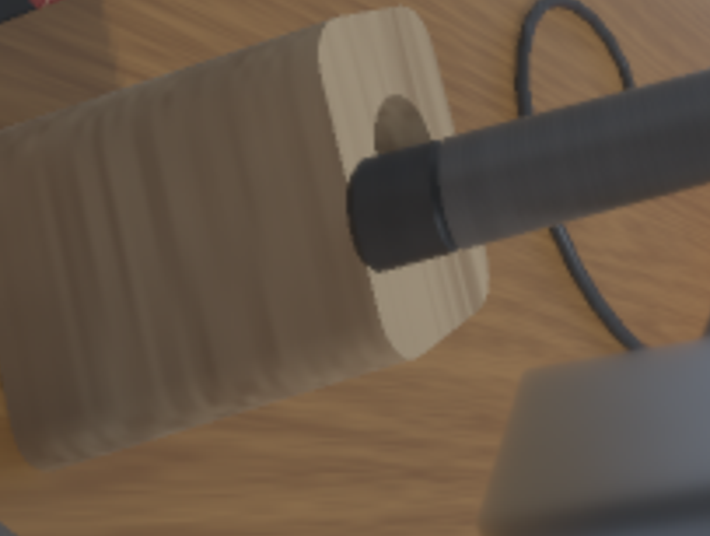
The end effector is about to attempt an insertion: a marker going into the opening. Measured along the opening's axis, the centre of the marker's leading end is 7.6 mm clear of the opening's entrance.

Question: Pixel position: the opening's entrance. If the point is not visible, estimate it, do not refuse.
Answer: [406, 156]

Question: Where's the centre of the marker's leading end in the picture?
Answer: [362, 217]

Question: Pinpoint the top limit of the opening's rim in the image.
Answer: [393, 94]

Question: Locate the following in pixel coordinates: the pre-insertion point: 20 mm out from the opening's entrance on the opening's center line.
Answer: [554, 108]

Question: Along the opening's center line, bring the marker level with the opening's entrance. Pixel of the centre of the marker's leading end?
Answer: [295, 238]

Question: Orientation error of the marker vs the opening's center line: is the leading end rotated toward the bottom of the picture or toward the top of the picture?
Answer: up

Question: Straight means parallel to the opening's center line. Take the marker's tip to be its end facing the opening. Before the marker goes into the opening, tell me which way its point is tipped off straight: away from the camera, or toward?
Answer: Toward

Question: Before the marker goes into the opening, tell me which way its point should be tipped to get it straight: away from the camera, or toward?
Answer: Away

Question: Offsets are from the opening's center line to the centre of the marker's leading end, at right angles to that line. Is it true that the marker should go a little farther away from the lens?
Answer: Yes

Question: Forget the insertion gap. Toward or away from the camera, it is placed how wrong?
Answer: Too much toward the camera

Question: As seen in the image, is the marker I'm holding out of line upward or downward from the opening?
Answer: downward

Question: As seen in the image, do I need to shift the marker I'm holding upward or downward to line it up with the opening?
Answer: upward

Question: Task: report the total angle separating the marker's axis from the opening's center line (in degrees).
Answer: 11.2°
